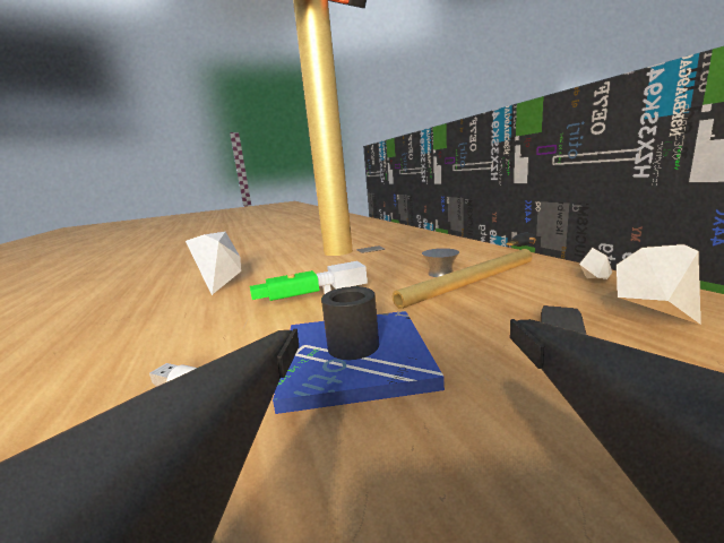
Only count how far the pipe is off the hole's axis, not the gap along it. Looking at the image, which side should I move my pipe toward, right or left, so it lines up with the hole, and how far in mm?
Right, 2.1 mm
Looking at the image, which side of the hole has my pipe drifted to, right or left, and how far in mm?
Left, 2.1 mm
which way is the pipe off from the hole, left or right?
left
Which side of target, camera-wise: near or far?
Near.
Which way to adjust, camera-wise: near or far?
Far.
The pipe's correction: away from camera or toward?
Away from the camera.
